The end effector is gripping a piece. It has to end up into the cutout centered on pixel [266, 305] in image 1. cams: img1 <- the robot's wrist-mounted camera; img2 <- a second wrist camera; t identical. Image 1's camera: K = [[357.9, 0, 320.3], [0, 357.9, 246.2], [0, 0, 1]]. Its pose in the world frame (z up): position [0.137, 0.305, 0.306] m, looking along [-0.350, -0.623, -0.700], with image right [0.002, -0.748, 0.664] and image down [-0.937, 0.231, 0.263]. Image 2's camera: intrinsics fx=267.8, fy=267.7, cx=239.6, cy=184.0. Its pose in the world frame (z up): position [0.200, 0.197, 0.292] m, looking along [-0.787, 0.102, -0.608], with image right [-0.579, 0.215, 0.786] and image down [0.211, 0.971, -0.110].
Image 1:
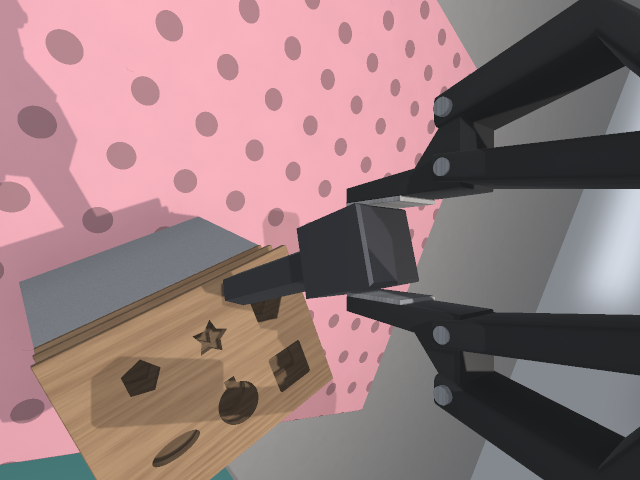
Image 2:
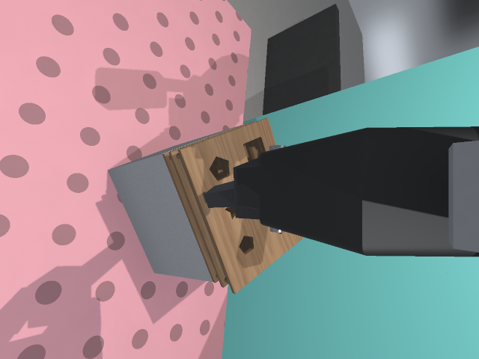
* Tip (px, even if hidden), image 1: [236, 289]
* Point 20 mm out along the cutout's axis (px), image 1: [284, 310]
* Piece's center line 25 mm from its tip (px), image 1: [260, 282]
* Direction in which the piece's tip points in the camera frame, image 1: [-0.65, 0.23, 0.72]
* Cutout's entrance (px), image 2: [220, 168]
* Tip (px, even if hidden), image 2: [214, 197]
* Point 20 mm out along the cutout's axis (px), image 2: [234, 167]
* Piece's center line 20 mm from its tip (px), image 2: [222, 196]
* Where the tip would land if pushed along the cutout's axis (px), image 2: [207, 197]
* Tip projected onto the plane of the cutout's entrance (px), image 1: [228, 287]
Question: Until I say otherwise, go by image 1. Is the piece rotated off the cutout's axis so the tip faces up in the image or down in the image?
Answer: Down
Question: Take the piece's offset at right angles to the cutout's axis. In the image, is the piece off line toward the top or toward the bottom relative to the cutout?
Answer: Toward the top
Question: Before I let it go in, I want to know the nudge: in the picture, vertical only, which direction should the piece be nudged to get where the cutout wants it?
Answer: Down
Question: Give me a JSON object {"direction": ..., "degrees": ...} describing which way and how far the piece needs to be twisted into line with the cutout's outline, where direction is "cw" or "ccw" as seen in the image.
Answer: {"direction": "ccw", "degrees": 23}
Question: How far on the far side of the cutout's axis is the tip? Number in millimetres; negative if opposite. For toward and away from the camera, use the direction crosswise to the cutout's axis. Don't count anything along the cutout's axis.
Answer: -26.6
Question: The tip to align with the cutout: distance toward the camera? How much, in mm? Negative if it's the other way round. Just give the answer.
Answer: -26.6
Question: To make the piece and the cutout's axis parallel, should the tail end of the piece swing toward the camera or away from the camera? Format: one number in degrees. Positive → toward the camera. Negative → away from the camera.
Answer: 1
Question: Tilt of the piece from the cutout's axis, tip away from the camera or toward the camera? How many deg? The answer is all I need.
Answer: Toward, 1°
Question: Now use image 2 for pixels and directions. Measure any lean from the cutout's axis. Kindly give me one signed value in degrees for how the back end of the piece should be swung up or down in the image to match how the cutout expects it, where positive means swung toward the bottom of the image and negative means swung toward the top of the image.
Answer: +5°
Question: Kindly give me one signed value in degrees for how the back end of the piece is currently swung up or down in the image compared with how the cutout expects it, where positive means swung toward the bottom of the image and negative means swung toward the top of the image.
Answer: -5°
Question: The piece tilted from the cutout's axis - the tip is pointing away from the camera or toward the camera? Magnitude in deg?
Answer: Away, 13°
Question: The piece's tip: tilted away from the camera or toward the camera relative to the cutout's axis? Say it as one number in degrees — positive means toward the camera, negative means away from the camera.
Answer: -13
